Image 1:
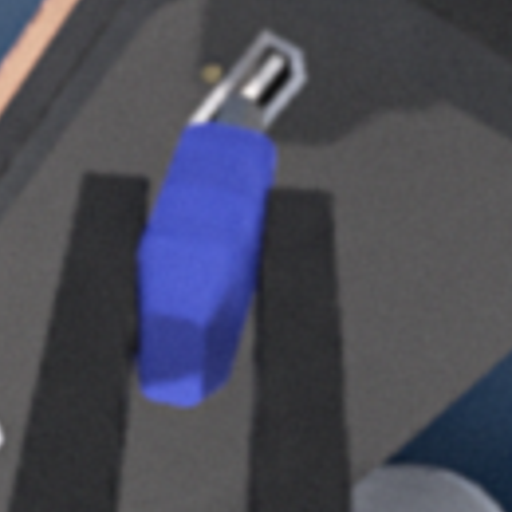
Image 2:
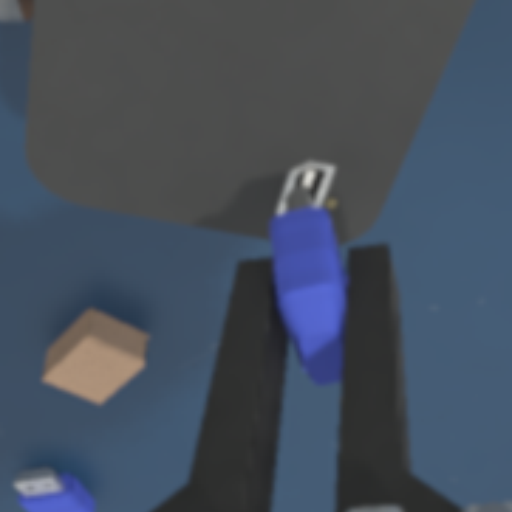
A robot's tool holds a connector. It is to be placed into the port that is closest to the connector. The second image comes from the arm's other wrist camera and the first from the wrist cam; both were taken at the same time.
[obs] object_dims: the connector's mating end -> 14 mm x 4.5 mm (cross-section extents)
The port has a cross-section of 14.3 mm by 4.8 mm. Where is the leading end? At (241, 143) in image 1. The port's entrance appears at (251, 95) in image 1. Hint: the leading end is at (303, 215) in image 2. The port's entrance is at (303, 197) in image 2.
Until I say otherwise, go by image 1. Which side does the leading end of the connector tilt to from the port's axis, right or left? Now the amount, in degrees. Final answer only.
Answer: right, 6°
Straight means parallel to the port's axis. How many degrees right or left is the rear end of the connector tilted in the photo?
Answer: 6° left.
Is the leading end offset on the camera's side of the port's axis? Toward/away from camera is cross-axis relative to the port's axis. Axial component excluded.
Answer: no
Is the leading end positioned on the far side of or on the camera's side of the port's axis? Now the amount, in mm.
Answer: far side, 2 mm
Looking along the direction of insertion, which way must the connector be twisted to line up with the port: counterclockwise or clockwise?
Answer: clockwise
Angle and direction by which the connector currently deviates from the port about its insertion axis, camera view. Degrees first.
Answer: 28° counterclockwise
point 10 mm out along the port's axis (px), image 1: (243, 150)
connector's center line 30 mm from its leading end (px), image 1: (179, 336)
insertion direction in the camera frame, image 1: [0.10, -0.68, 0.72]
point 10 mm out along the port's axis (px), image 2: (303, 235)
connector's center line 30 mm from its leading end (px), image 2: (323, 343)
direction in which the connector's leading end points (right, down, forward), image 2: [-0.13, -0.72, 0.68]
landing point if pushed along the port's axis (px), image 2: (302, 190)
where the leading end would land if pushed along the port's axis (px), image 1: (247, 106)
